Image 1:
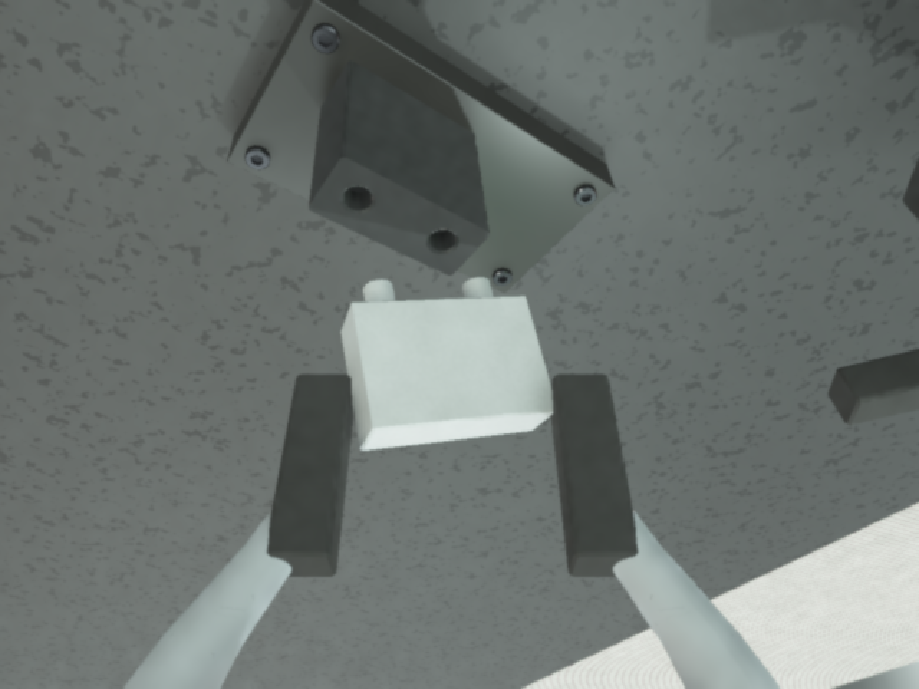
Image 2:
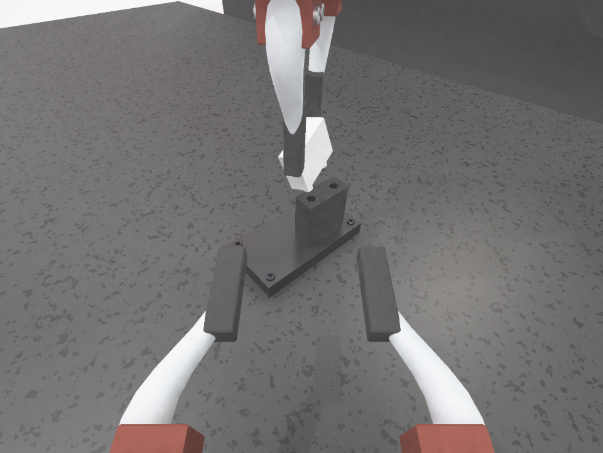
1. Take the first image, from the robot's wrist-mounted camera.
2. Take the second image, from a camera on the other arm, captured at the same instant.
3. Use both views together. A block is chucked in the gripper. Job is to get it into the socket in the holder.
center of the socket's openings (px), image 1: (401, 221)
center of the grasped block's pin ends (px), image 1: (427, 283)
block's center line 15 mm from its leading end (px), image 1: (443, 355)
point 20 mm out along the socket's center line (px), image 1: (403, 294)
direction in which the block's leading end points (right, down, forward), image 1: [-0.21, -0.90, 0.39]
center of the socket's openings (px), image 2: (322, 191)
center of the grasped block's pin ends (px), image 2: (315, 177)
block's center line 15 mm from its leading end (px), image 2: (308, 157)
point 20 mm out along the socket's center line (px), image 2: (325, 164)
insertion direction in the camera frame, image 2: [-0.03, 0.70, 0.71]
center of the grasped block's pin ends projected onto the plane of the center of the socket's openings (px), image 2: (314, 194)
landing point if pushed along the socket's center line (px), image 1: (425, 238)
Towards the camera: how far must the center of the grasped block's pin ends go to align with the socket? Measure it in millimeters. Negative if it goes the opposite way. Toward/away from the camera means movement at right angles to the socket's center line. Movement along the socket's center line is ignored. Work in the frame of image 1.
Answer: 4.4
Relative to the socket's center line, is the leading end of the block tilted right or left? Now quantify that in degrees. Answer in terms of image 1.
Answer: 8.9 degrees left
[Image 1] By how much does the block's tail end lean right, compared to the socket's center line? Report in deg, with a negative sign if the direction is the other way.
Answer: 8.9
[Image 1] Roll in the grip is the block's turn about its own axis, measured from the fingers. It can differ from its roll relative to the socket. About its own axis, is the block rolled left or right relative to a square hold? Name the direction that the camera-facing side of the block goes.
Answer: right
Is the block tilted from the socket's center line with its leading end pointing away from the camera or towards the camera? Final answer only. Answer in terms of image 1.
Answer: towards
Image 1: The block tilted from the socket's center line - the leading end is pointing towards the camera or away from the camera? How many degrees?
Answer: 16.8 degrees towards
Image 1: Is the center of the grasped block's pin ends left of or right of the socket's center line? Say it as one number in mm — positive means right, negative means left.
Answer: 4.5
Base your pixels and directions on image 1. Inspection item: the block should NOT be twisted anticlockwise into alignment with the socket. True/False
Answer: True
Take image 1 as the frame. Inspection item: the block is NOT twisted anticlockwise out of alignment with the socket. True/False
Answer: False
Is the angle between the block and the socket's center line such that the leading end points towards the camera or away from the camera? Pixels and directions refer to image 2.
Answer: away
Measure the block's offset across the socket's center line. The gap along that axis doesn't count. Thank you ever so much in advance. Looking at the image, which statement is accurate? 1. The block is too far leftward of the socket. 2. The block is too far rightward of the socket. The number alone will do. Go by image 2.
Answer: 1
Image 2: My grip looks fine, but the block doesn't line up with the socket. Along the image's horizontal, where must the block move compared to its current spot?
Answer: To the right of it.
